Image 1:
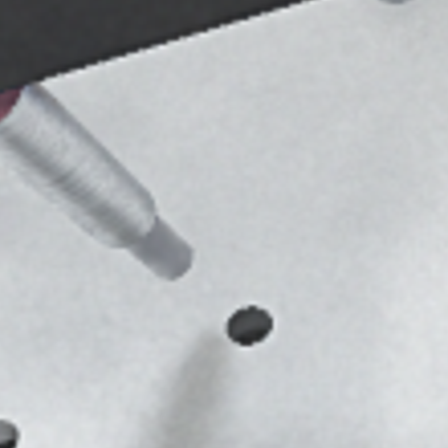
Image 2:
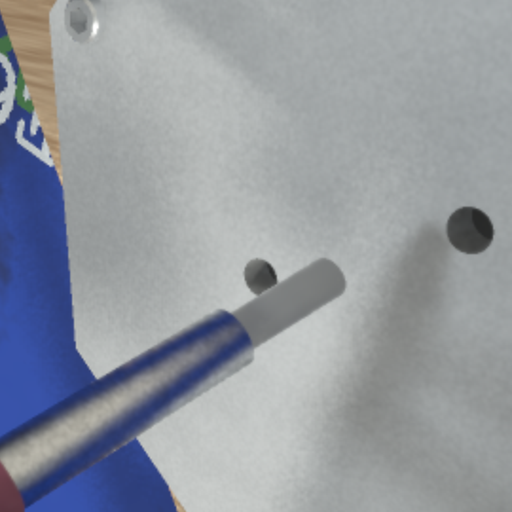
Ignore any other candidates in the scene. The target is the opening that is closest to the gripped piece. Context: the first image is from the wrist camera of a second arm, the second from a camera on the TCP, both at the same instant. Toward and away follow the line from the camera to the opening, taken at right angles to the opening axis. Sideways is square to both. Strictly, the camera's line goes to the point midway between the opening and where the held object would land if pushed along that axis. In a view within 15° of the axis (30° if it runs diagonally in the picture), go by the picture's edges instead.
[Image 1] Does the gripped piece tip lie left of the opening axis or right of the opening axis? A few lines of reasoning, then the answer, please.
Tip at [173, 260], opening at [249, 325]
Gap along the axis ≈ 16.0 mm
Pushed straight in, it lands at [198, 338]
Its miss has a component of 52.1 px left
Scale that way ≈ 8.58 px/mm
Offset = 52.1 / 8.58 = 6.1 mm
So: Left

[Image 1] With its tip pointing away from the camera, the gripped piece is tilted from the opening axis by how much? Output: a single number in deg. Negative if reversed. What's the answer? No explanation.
10

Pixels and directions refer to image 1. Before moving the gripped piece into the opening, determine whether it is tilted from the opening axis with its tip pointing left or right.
Right
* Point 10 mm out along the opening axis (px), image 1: [236, 278]
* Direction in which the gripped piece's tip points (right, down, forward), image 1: [0.20, 0.44, 0.88]
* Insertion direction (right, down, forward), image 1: [0.03, 0.66, 0.75]
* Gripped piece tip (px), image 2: [330, 276]
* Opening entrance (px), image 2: [469, 230]
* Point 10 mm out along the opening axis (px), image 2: [413, 260]
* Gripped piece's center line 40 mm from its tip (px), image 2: [37, 457]
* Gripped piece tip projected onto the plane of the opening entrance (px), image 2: [420, 229]
